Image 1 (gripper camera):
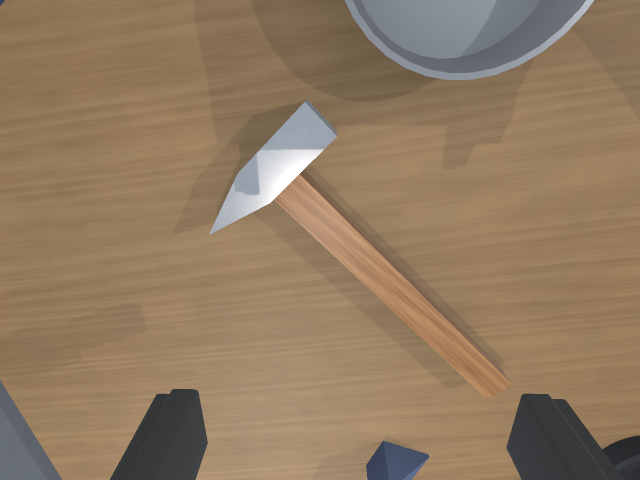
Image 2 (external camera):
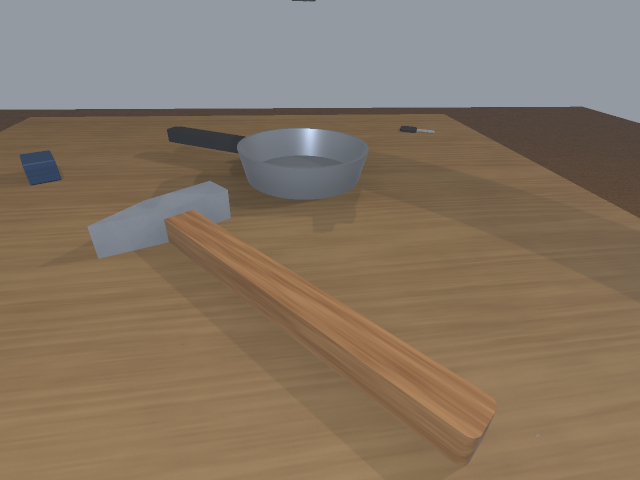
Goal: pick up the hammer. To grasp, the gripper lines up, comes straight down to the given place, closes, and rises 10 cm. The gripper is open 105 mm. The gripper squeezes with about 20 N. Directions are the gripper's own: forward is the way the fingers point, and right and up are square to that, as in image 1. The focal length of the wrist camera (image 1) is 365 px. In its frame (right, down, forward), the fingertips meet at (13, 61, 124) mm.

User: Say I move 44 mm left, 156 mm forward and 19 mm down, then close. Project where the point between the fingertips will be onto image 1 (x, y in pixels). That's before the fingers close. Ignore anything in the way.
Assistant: (283, 261)

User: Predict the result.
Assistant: A finger hits the hammer on the way in.

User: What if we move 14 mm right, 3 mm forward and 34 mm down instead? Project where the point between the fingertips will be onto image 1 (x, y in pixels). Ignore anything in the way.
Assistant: (388, 476)

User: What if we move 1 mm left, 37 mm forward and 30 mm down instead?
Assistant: (347, 397)

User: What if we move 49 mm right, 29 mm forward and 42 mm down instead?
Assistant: (456, 432)

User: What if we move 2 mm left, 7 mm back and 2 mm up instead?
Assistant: (351, 434)
